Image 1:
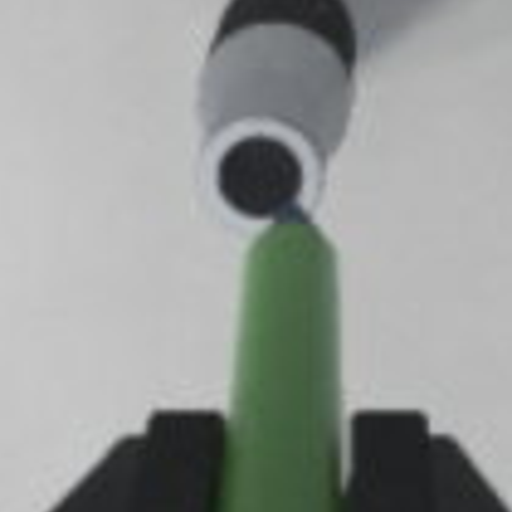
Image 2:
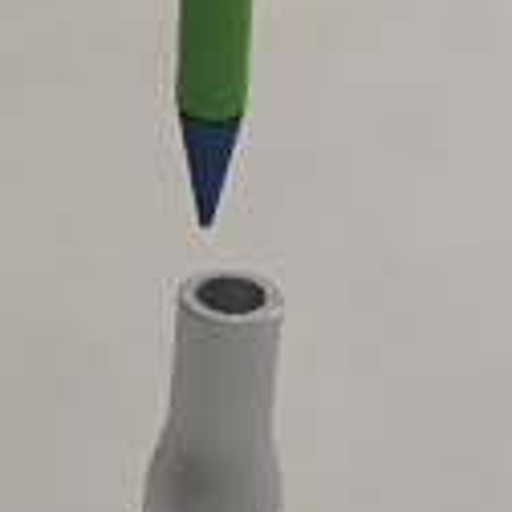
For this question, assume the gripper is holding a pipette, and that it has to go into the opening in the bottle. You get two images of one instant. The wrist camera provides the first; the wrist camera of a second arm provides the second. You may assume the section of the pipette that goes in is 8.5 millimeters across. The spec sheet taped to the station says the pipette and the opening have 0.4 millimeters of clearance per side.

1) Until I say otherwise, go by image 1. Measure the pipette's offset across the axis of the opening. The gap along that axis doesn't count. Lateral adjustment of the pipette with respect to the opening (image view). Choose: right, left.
Left
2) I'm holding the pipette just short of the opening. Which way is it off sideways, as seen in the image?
Right.
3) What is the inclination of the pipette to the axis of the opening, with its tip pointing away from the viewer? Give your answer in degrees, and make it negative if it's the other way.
-1
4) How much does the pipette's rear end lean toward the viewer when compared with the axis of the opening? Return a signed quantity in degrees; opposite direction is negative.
-1
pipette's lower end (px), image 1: [293, 209]
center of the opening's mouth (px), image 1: [259, 177]
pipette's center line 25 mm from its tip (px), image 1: [290, 296]
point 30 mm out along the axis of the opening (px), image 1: [242, 266]
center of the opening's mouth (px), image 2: [230, 295]
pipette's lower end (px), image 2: [205, 225]
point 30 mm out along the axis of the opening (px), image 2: [249, 88]
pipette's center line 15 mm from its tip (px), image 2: [210, 119]
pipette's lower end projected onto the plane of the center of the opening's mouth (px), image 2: [199, 293]
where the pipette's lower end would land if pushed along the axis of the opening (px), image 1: [297, 181]
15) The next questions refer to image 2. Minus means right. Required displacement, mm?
-4 mm
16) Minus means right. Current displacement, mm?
4 mm
